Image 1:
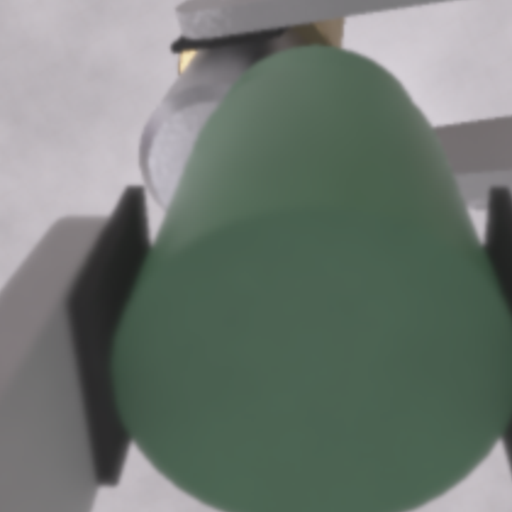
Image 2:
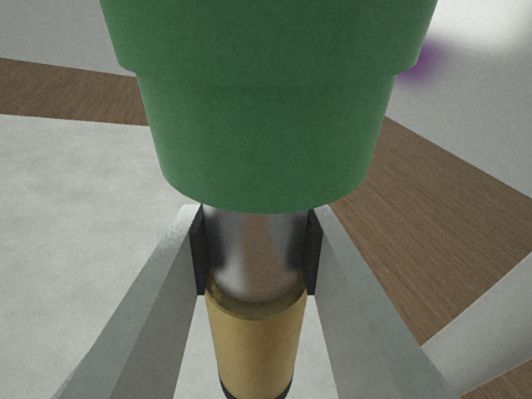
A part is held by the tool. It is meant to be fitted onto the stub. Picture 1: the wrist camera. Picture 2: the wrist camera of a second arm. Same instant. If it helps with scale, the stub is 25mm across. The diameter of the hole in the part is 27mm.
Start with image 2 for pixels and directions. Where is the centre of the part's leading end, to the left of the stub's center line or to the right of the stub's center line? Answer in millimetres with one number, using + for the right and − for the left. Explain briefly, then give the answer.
Leading end at [263, 150], stub at [255, 124]
Gap along the axis ≈ 0.8 mm
Pushed straight on, it lands at [263, 155]
Its miss has a component of 7.3 px to the right
Scale that way ≈ 5.71 px/mm
Offset = 7.3 / 5.71 = 1.3 mm
Answer: +1.3
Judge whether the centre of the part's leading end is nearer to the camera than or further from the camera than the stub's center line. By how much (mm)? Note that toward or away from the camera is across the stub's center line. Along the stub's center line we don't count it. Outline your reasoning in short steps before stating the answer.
Image 2: leading end at [263, 150], stub at [255, 124]
Image 1: leading end at [318, 148], stub at [221, 170]
Let g be the gap along the axis, d the offset away from image 2's camera, and s the offset to the right in image 2
s ≈ 1.3 mm
In image 2 it looks -3.8 mm out along the axis: 0.95 g + 0.32 d = -3.8
In image 1 it looks 11.3 mm across the axis (right is positive): -0.83 d - 0.56 s = 11.3
Solving: g = 0.9 mm, d = -14.5 mm
Answer: nearer, 14.5 mm
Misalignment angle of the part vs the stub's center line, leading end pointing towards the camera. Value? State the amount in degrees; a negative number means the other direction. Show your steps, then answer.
Leading end at [263, 150]
10 mm back along its center line: [264, 78]
If it were straight, that would be at [264, 77]
The difference has a component of 0.7 px nearer to the camera
At about 1.43 px/mm, that's 0.7 / 1.43 = 0.5 mm
Its back end leans asin(0.5 / 10) = 3° that way, so its leading end points further from the camera
Answer: -3
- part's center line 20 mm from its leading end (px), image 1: [318, 215]
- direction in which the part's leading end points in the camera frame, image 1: [-0.02, -0.43, 0.90]
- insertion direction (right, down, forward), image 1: [0.03, -0.44, 0.90]
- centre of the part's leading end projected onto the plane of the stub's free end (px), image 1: [318, 146]
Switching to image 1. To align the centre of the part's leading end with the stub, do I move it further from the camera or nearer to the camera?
further
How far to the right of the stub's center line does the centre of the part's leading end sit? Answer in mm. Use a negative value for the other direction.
+12.3
